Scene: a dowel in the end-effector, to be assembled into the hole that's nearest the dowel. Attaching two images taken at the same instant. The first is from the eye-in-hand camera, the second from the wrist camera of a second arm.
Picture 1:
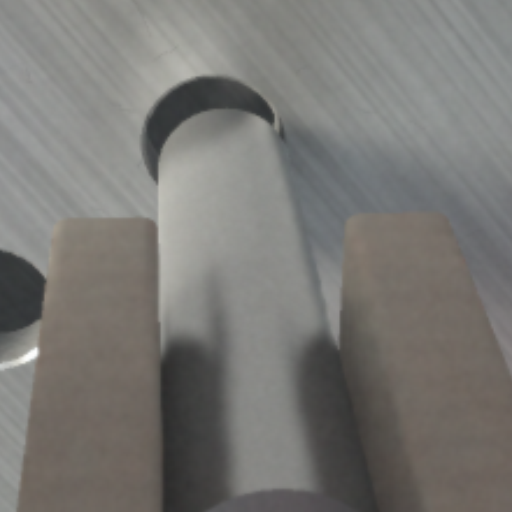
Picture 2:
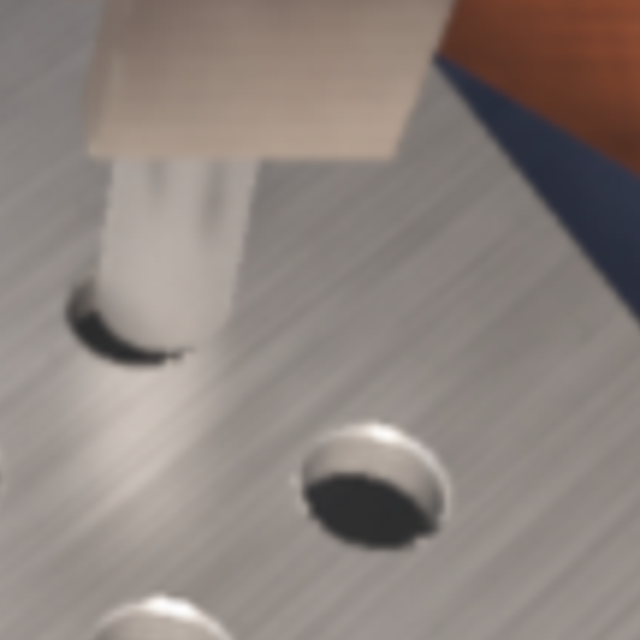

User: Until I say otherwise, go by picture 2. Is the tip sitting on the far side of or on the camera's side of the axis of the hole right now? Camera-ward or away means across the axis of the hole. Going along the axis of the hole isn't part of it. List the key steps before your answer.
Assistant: Picture 2: tip at (162, 300), hole at (136, 313)
Picture 1: tip at (224, 169), hole at (212, 142)
Let g be the gap along the axis, d the offset away from picture 2's camera, and s the offset to the right in picture 2
s ≈ 2.4 mm
In picture 2 it looks 1.6 mm out along the axis: 0.65 g + 0.76 d - 0.01 s = 1.6
In picture 1 it looks 0.8 mm across the axis (right is positive): 0.92 d - 0.39 s = 0.8
Solving: g = 0.3 mm, d = 1.9 mm
=> Far side
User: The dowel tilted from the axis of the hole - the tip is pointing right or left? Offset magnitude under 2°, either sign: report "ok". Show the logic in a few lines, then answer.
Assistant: Tip at (162, 300)
10 mm back along its center line: (173, 234)
If it were straight, that would be at (173, 234)
The difference has a component of 0.0 px right
At about 10.49 px/mm, that's 0.0 / 10.49 = 0.0 mm
Its rear end leans asin(0.0 / 10) = 0° that way
=> ok
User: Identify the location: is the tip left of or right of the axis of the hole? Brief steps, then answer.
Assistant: Tip at (162, 300), hole at (136, 313)
Gap along the axis ≈ 0.3 mm
Pushed straight in, it lands at (162, 302)
Its miss has a component of 24.1 px right
Scale that way ≈ 10.16 px/mm
Offset = 24.1 / 10.16 = 2.4 mm
=> Right
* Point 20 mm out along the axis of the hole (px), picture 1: (223, 234)
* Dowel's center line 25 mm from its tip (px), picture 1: (240, 295)
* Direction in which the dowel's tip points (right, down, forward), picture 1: [-0.02, -0.30, 0.95]
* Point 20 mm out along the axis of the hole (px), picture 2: (157, 176)
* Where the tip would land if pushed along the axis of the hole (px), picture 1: (224, 168)
